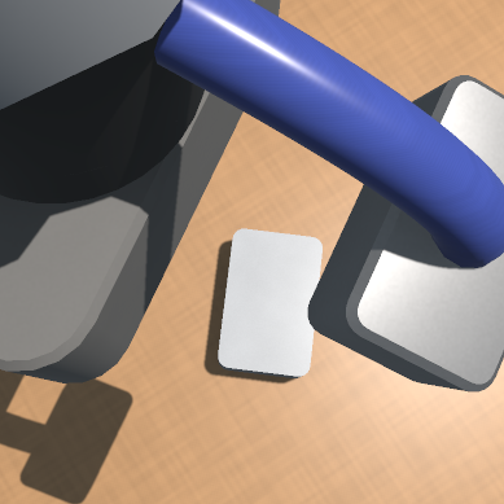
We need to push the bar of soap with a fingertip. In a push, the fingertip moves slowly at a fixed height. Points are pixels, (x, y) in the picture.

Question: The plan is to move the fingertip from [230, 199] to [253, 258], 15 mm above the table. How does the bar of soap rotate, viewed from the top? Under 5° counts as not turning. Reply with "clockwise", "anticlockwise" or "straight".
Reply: straight

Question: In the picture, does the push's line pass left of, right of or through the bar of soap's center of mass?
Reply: Through it

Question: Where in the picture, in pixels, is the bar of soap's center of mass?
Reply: [269, 304]
